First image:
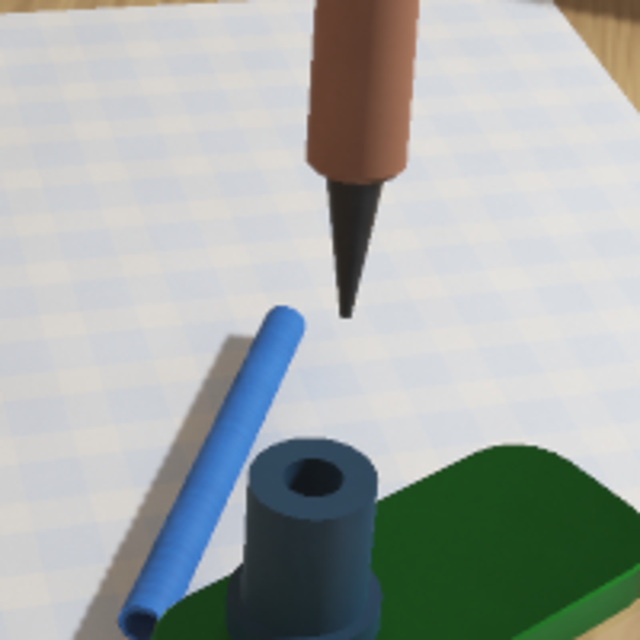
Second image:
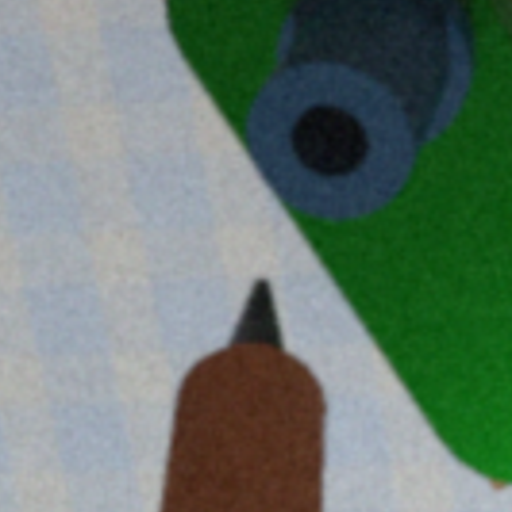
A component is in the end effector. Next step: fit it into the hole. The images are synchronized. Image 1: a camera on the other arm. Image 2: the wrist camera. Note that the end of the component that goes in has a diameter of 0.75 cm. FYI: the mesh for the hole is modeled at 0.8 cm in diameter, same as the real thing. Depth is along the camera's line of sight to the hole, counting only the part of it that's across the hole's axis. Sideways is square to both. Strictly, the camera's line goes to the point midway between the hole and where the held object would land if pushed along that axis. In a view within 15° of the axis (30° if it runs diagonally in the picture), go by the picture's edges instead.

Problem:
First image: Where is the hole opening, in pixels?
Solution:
(313, 477)
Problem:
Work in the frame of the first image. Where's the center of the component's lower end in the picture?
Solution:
(345, 316)
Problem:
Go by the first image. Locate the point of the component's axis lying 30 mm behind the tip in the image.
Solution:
(361, 87)
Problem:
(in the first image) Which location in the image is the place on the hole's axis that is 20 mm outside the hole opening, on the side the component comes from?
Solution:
(322, 355)
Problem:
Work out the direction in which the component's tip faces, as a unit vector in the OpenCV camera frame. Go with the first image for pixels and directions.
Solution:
[-0.09, 0.93, 0.34]
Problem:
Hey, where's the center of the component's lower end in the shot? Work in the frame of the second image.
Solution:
(262, 284)
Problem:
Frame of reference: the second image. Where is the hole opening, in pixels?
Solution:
(329, 141)
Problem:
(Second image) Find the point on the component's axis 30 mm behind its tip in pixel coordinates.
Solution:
(244, 475)
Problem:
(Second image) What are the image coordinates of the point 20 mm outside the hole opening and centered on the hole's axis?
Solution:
(280, 230)
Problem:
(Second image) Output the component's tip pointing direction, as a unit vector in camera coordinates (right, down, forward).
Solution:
[0.00, -0.34, 0.94]
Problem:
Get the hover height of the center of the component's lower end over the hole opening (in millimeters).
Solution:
26 mm
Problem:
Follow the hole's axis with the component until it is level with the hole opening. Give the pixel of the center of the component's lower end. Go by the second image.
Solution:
(328, 164)
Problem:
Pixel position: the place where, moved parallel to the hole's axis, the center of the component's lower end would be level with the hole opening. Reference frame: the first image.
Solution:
(332, 477)
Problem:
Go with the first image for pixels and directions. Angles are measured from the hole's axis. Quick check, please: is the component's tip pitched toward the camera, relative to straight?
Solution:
Yes
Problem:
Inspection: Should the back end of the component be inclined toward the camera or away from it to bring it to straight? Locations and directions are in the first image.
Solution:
The back end should be inclined 12° toward the camera.
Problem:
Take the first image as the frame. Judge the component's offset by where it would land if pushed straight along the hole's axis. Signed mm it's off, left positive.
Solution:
-2 mm
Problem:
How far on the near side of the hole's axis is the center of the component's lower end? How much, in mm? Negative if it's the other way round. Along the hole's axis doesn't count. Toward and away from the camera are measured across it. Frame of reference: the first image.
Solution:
0
